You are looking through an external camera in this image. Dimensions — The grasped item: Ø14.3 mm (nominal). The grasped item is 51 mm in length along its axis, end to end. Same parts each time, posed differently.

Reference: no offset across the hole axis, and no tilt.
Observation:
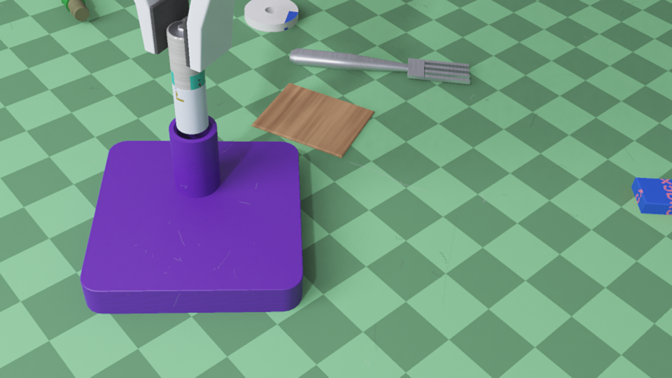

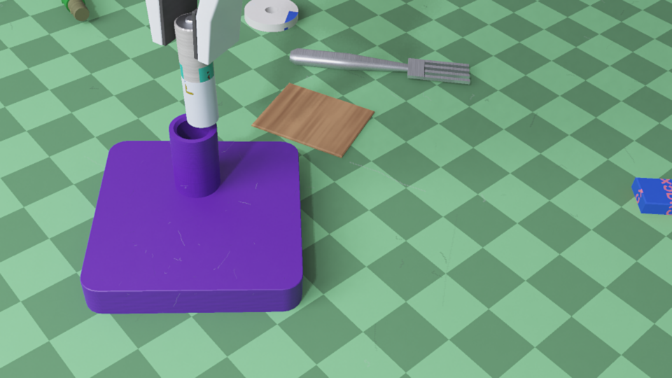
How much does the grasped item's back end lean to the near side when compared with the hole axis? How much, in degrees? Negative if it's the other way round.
-2
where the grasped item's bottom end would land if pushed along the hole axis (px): (203, 124)
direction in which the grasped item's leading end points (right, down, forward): [-0.02, 0.74, 0.68]

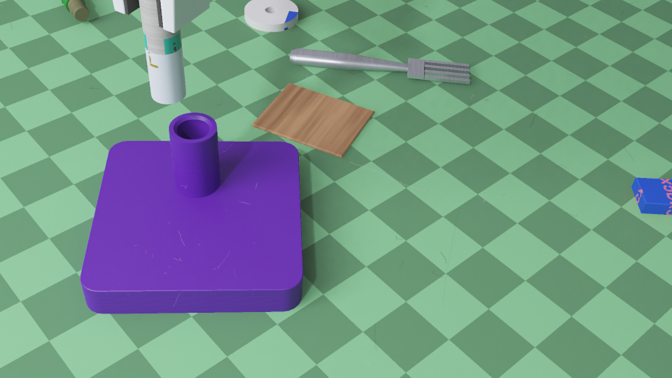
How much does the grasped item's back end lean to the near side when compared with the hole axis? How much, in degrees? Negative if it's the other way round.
0
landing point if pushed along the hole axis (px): (174, 144)
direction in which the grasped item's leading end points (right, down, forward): [-0.06, 0.72, 0.69]

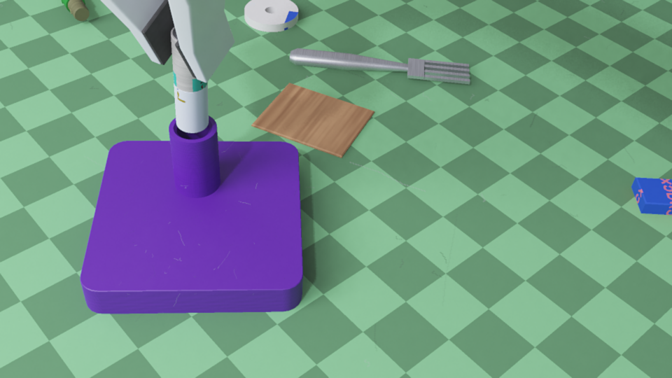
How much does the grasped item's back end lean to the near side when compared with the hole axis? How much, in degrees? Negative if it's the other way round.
5
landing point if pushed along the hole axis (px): (192, 127)
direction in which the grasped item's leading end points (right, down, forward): [-0.11, 0.66, 0.74]

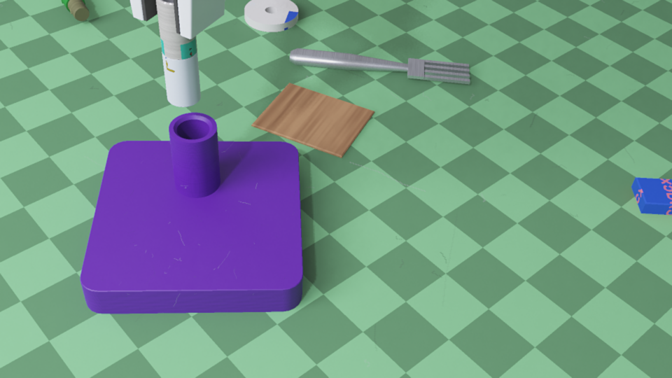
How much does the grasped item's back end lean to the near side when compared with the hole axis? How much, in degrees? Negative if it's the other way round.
0
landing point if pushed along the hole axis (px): (187, 132)
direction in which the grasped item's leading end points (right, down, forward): [-0.06, 0.72, 0.69]

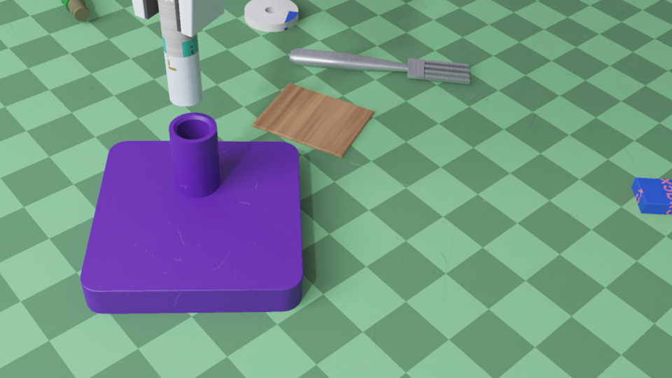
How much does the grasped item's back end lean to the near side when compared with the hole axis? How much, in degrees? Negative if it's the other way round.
-4
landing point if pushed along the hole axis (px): (189, 128)
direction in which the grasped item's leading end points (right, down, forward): [-0.03, 0.77, 0.64]

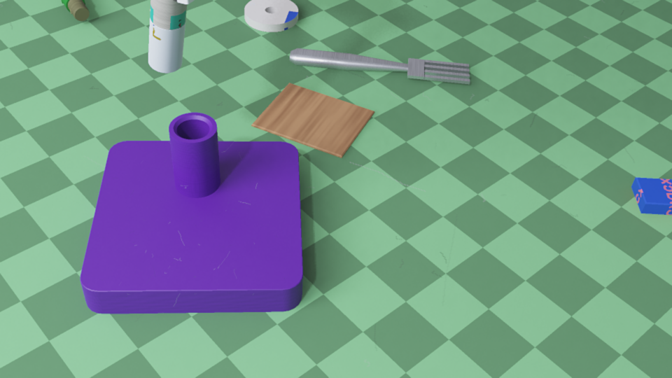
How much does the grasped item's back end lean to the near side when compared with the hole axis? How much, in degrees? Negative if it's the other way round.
9
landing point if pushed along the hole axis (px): (171, 118)
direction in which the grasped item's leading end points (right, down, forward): [-0.21, 0.61, 0.76]

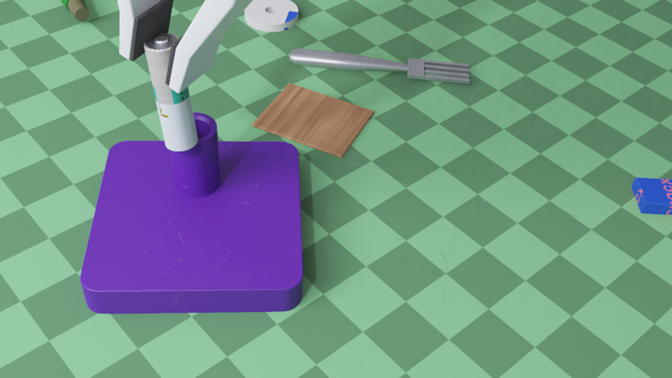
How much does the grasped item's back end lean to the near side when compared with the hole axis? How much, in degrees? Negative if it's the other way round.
-5
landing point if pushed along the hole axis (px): (181, 143)
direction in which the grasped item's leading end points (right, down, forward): [0.04, 0.77, 0.64]
